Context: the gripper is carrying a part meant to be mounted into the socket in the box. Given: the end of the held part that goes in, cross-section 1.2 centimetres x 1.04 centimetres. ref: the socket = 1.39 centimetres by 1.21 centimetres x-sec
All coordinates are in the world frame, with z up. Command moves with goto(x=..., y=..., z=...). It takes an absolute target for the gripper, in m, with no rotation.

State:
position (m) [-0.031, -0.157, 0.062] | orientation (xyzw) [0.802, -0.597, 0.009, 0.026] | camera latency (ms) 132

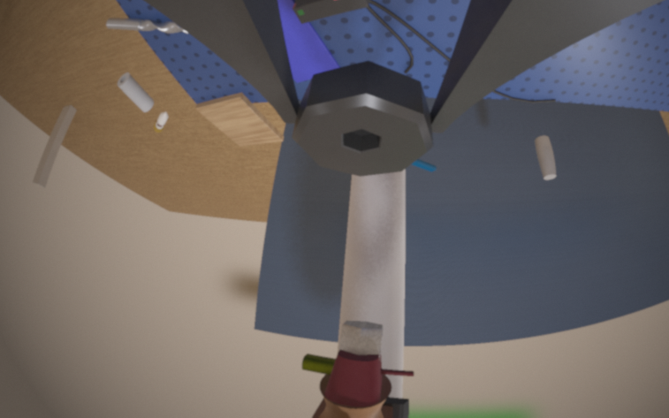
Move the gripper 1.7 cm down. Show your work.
Now at [-0.031, -0.157, 0.062]
Move by [0.000, 0.000, -0.017]
x: -0.031 + 0.000 = -0.031
y: -0.157 + 0.000 = -0.157
z: 0.062 - 0.017 = 0.045
Final answer: goto(x=-0.031, y=-0.157, z=0.045)
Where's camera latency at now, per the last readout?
132 ms
